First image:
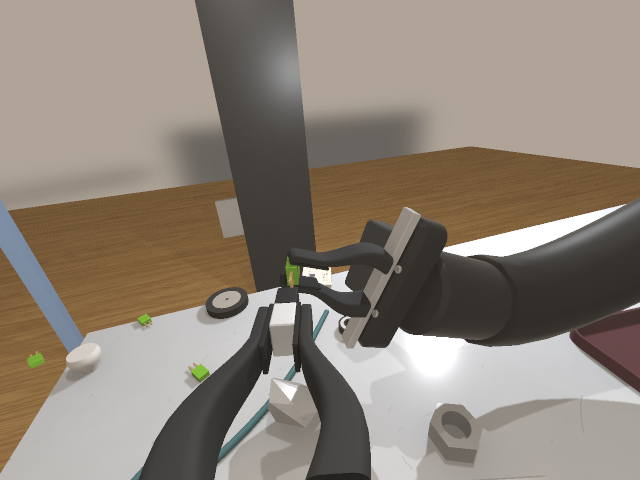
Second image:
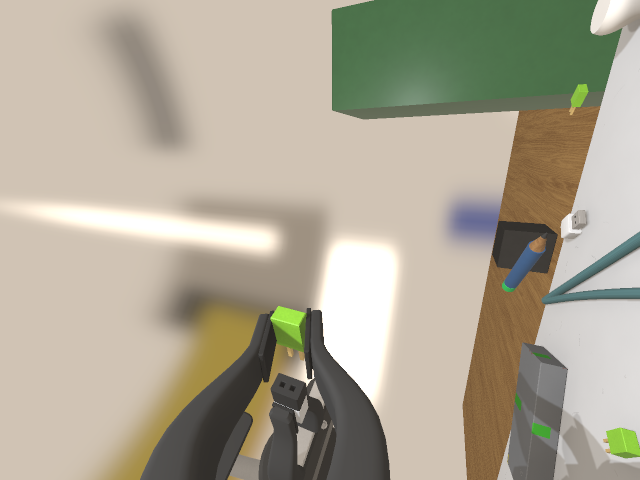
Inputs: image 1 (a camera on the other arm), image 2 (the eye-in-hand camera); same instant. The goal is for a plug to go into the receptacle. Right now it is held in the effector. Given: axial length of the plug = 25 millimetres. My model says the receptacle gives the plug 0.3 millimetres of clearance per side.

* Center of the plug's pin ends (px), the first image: [290, 286]
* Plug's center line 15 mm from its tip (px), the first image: [292, 272]
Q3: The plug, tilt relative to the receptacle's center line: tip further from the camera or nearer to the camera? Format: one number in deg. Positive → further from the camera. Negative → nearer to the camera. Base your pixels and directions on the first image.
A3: 2
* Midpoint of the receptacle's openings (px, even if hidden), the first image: [289, 301]
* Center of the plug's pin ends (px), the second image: [296, 356]
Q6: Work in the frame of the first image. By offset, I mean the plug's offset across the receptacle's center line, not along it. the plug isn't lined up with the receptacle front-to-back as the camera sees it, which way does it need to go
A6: forward, toward the camera
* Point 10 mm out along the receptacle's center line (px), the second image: [284, 374]
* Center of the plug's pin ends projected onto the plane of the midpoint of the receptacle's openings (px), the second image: [301, 386]
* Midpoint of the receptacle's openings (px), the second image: [287, 386]
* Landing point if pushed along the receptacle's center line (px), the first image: [286, 314]
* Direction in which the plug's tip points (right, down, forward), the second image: [0.07, 0.82, 0.57]
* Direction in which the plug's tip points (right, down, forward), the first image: [0.02, 0.38, -0.92]
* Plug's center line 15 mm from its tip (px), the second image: [292, 333]
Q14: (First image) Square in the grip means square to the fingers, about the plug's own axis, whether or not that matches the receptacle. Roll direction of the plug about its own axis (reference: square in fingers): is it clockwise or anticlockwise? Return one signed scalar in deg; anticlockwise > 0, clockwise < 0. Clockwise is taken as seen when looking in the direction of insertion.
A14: -23
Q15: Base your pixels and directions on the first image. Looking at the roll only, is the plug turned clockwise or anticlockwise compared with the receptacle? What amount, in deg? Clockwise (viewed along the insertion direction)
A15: 0°
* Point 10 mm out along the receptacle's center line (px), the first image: [291, 289]
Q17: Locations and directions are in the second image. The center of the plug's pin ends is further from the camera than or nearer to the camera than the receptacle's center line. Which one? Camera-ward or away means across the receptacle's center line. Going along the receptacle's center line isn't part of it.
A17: Nearer
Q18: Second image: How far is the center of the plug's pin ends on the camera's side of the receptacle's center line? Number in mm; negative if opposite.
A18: 2
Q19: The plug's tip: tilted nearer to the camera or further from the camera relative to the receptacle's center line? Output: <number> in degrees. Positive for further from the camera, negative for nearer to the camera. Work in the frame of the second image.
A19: -1
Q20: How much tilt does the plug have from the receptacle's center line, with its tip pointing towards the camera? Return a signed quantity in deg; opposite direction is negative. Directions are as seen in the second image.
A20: 1
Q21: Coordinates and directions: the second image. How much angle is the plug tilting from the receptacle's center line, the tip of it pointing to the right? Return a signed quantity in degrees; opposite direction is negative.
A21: 1
